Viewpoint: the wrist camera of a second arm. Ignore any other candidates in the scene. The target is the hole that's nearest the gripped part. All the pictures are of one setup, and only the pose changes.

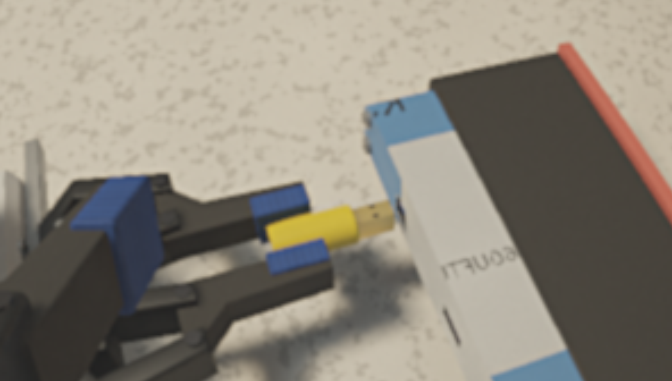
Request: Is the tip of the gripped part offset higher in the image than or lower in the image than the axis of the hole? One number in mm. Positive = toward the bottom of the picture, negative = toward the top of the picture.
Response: 0.0

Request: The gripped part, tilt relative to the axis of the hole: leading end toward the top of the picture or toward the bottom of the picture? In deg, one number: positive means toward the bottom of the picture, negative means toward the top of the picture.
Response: 0

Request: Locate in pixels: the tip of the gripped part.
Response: [391, 213]

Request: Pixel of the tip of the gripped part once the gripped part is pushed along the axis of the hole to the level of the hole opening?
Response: [401, 210]

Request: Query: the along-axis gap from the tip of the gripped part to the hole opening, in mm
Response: 3.1 mm

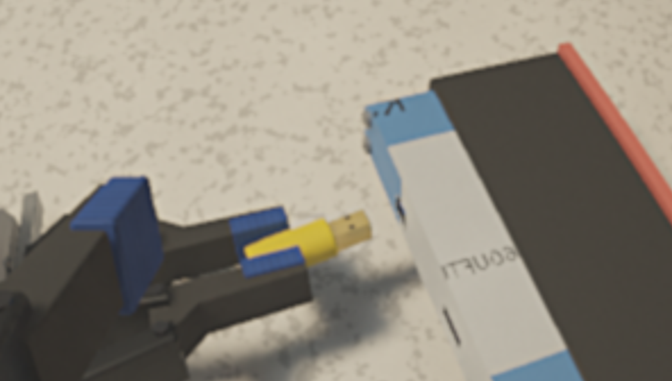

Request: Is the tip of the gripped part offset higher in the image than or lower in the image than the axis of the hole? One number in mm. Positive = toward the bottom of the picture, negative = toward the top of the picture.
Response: 0.8

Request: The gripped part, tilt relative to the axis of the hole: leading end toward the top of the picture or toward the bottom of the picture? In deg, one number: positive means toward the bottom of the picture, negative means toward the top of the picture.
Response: -6

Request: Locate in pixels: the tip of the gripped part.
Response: [367, 222]

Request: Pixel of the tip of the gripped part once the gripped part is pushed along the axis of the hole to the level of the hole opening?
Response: [400, 213]

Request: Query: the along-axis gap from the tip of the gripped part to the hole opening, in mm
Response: 10.8 mm

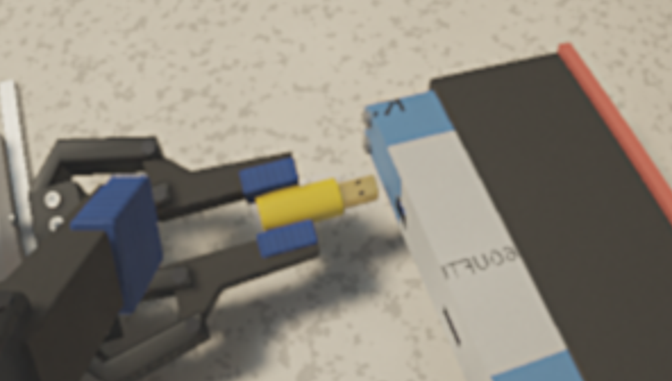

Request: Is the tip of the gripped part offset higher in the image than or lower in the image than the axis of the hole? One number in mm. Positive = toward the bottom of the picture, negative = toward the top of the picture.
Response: -9.3

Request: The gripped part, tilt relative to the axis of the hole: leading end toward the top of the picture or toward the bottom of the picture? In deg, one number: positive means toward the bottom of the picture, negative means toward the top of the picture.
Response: 0

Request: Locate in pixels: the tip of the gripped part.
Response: [375, 186]

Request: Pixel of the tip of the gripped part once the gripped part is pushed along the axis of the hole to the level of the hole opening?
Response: [387, 183]

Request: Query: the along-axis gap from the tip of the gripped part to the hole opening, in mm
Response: 4.0 mm

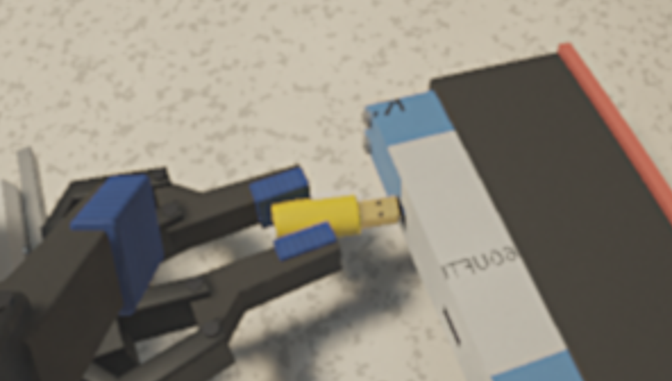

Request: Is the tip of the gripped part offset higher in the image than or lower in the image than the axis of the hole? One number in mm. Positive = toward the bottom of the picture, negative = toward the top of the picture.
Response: -0.8

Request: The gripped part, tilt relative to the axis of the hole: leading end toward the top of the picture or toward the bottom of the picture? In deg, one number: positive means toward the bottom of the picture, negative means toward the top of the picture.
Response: 8

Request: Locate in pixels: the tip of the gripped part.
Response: [396, 209]

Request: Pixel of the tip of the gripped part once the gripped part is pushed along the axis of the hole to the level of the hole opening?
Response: [399, 208]

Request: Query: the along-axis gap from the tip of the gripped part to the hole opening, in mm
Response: 0.9 mm
